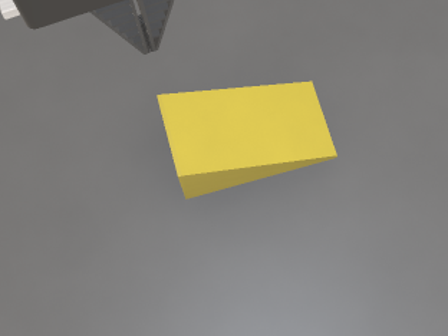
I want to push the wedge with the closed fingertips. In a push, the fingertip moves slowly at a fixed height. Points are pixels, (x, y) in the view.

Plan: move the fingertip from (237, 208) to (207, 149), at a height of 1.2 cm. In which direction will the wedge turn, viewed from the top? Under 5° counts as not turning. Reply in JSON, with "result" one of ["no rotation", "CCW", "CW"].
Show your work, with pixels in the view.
In the view, it goes mostly up.
The center of mass is at (228, 137).
The push's line passes left of the center of mass.
Pushing up, left of the center of mass, turns it clockwise.
Answer: {"result": "CW"}
